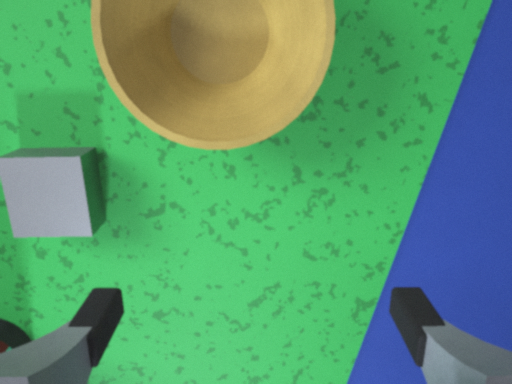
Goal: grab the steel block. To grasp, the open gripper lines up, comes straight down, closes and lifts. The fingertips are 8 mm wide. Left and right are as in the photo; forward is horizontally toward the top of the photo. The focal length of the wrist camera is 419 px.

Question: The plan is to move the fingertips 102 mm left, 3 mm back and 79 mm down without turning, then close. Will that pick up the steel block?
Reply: Yes.
